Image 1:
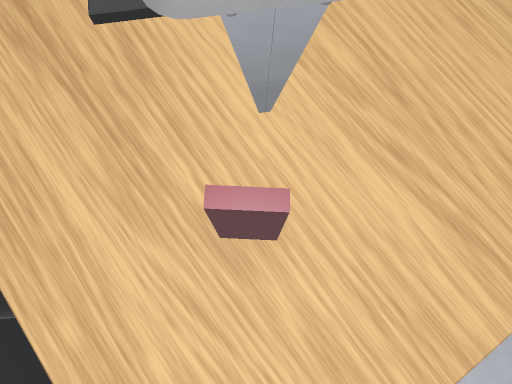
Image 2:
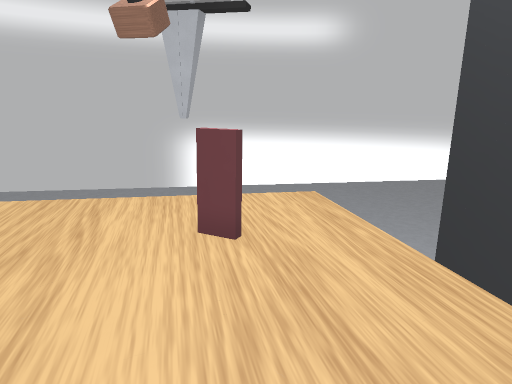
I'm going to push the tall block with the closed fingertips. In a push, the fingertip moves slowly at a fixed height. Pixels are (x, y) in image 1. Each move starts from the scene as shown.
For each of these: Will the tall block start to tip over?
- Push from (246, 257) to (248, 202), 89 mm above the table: Yes
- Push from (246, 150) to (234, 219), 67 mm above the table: Yes
